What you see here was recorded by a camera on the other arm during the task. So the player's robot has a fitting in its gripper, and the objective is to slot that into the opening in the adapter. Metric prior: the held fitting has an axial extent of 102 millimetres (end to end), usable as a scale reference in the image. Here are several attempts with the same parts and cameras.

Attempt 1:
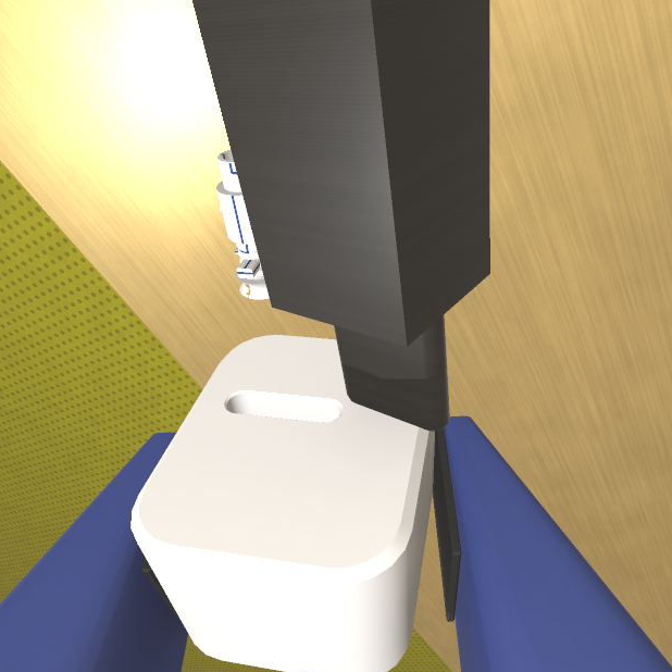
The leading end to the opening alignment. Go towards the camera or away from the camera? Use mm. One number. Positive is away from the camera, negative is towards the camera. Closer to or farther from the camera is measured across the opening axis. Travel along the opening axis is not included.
4.4

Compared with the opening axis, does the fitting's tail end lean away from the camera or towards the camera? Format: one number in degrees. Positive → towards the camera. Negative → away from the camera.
-6

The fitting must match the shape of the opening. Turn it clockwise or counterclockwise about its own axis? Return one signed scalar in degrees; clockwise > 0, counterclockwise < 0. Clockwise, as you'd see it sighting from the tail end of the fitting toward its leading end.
-25

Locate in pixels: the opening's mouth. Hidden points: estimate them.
(283, 405)

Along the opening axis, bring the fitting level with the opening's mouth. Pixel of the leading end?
(396, 421)

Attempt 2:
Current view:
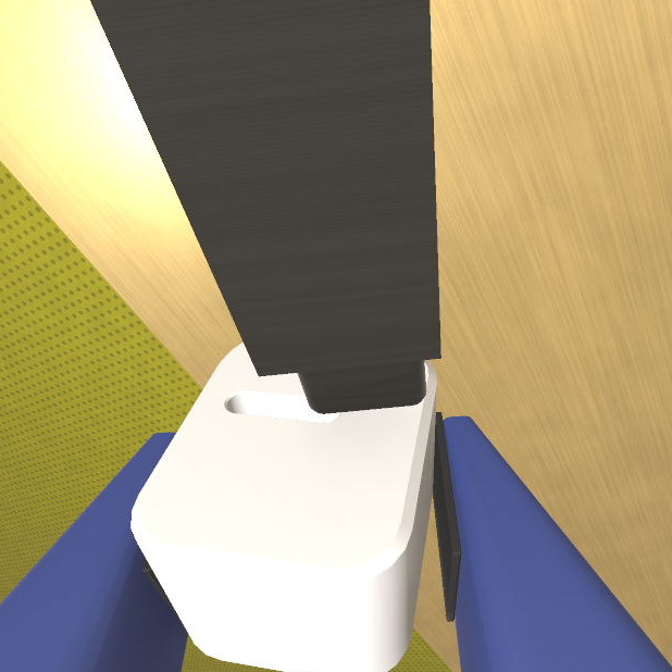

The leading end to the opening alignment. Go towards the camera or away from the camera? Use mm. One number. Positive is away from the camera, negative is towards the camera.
3.0

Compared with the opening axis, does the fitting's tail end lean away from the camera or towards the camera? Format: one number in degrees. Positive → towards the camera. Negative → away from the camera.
11

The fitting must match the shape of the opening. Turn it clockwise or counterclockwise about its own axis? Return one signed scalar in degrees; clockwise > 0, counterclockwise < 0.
12

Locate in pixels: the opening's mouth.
(283, 405)

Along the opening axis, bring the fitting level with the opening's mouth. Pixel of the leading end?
(368, 413)

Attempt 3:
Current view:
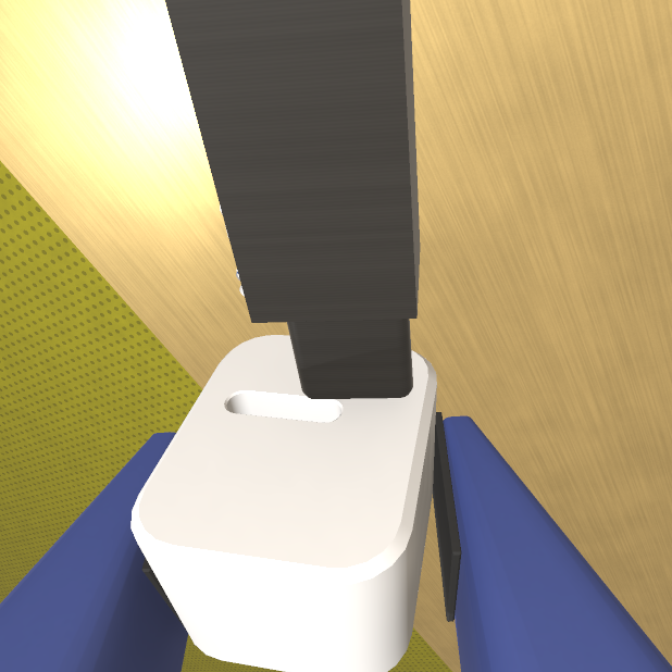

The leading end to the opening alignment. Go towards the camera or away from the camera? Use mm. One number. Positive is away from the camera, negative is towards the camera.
-0.2

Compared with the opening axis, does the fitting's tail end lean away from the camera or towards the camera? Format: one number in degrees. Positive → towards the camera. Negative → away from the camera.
-2

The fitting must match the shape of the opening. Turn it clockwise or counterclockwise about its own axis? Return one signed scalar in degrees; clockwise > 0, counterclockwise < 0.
6

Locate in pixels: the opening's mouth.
(283, 405)

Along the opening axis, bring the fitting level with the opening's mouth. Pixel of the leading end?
(358, 393)

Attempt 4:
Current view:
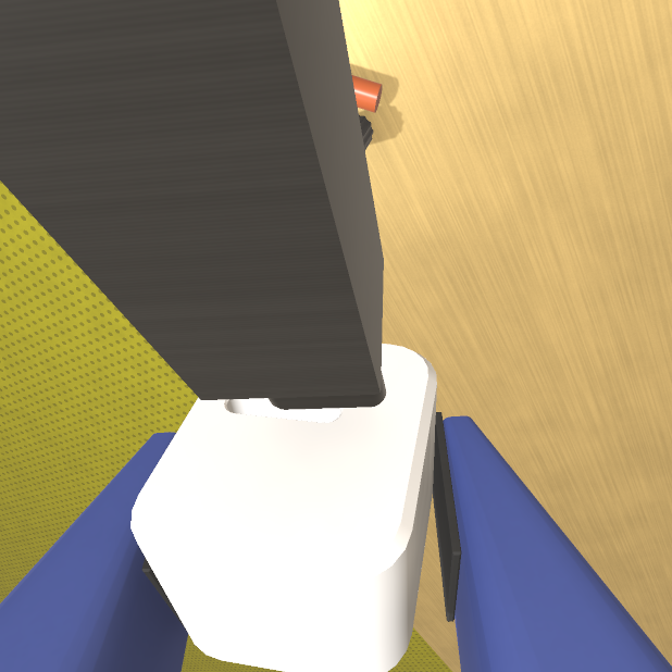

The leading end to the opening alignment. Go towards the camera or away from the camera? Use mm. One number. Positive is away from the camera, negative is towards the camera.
2.1

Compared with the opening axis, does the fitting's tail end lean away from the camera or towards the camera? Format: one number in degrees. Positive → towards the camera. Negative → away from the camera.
20

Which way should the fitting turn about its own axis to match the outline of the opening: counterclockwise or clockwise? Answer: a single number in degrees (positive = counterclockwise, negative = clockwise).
-8

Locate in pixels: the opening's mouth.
(283, 405)

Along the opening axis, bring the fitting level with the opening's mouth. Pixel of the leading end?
(330, 411)

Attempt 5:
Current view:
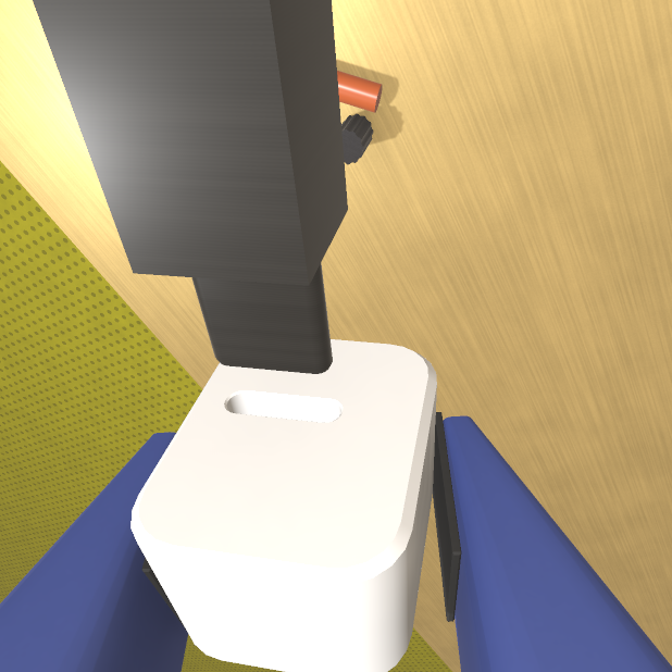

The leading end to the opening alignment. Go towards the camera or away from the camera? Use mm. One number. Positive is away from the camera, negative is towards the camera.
0.0

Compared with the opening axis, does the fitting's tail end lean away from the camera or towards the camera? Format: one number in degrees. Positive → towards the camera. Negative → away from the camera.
0

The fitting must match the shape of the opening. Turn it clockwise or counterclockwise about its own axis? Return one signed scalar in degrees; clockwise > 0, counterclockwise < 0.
0

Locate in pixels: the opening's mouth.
(283, 405)

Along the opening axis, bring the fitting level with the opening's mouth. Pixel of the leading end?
(283, 405)
